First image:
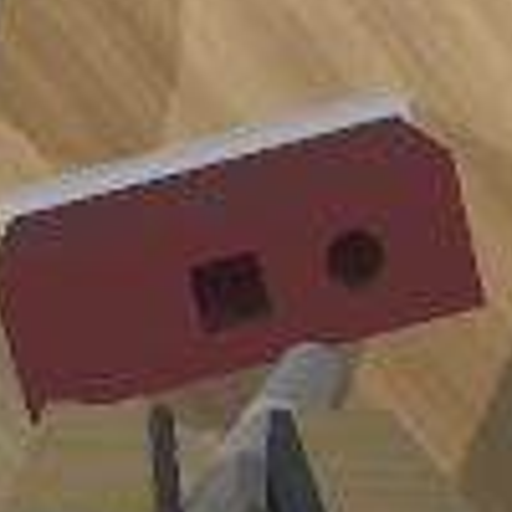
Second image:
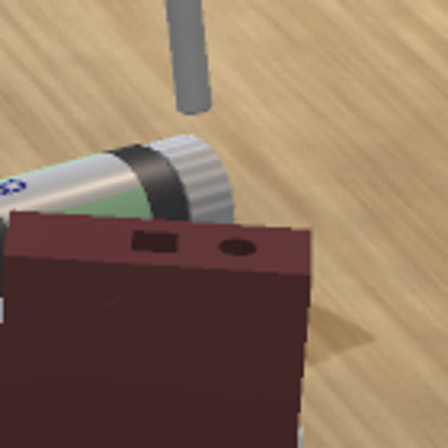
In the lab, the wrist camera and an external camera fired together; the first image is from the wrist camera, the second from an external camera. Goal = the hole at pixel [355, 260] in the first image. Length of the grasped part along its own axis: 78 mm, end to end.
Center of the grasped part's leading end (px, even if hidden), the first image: (310,371)
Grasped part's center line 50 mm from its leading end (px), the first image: (251,474)
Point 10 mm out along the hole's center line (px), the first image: (366,276)
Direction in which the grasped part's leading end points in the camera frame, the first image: [0.20, -0.16, 0.97]
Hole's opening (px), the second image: (237,247)
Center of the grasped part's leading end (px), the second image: (194,110)
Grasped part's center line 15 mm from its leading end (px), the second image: (186,29)
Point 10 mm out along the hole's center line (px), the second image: (241,198)
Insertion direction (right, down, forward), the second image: [-0.04, 0.80, 0.60]
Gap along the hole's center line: 28.6 mm
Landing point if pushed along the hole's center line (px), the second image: (185,253)
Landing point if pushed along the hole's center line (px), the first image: (286,313)
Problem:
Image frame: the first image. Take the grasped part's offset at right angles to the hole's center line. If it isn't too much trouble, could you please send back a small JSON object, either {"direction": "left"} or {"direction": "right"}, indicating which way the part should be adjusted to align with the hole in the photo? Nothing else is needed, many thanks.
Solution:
{"direction": "right"}
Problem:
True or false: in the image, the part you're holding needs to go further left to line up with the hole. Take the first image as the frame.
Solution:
False
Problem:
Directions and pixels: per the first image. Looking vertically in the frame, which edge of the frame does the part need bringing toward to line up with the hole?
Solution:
The top edge
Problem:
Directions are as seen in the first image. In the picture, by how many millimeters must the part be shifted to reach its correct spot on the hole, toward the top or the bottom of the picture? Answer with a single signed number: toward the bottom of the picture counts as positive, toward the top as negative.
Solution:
-6.7 mm
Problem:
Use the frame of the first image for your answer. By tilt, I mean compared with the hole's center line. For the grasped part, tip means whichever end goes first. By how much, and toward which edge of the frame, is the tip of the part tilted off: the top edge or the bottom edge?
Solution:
5° toward the bottom edge
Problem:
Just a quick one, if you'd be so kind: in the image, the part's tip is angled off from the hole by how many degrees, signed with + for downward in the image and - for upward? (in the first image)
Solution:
+5°
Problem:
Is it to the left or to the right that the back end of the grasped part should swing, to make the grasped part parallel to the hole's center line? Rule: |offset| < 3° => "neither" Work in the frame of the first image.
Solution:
Right
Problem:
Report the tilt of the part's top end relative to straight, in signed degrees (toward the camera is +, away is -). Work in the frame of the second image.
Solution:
-8°
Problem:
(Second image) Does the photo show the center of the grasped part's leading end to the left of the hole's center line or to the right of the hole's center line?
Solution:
Left
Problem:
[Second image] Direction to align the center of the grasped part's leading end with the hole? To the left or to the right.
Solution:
Right
